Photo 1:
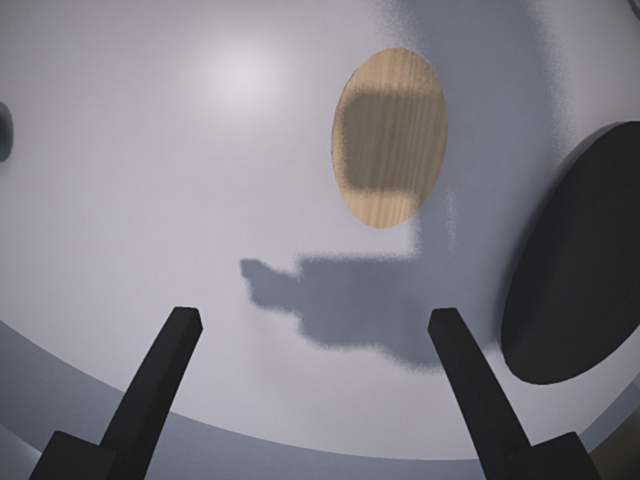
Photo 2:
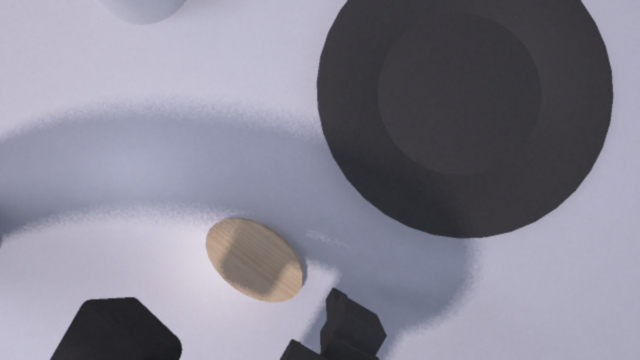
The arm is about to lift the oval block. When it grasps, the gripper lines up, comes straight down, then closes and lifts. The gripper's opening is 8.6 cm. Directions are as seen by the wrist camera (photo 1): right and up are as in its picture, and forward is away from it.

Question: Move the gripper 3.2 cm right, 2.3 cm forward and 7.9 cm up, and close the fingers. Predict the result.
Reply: It's held firmly, and lifts cleanly.

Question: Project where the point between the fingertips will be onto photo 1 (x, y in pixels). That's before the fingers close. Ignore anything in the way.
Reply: [387, 131]

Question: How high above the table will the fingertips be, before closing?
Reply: 0.5 cm
